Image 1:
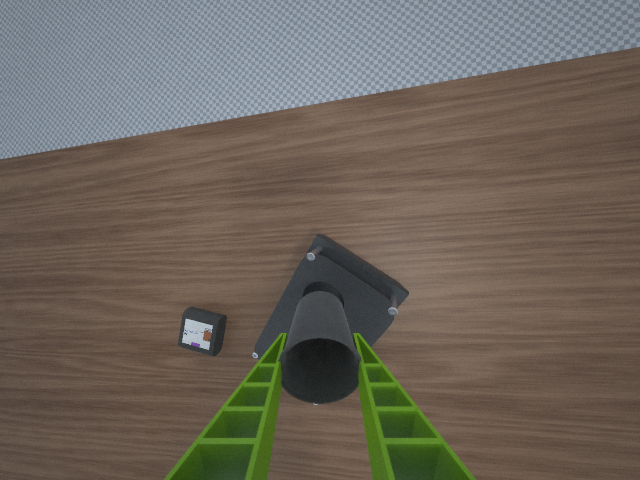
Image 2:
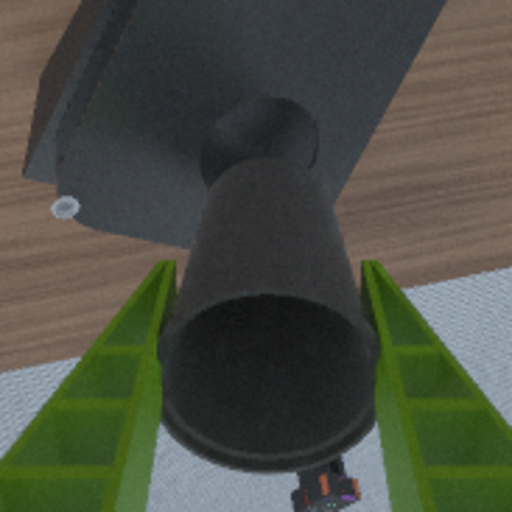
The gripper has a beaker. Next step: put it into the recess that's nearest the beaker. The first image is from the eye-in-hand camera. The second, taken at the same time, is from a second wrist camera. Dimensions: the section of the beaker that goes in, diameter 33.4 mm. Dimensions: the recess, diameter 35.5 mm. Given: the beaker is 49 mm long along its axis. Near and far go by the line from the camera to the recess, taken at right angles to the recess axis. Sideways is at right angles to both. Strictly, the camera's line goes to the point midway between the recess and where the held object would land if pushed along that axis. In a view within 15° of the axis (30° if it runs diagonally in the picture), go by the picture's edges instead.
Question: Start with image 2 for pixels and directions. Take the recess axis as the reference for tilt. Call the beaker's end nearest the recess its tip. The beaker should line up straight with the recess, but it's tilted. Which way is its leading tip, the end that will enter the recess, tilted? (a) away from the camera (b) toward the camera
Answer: a

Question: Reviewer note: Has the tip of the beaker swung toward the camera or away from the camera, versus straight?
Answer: The tip has swung 10° away from the camera.

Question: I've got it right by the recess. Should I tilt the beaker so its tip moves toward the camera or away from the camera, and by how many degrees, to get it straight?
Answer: Tip toward the camera, 10°

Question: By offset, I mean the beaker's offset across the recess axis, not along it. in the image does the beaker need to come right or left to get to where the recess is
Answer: right

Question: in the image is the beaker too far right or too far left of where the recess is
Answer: too far left

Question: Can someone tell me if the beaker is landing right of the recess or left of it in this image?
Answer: It's landing left of it.

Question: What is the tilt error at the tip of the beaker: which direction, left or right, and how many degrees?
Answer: Right, 17°

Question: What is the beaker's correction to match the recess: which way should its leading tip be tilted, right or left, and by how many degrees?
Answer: Left, 17 degrees

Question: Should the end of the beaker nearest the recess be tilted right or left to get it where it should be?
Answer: left

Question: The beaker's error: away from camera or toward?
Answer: Away from the camera.

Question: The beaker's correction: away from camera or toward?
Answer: Toward the camera.

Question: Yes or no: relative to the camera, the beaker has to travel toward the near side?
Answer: Yes
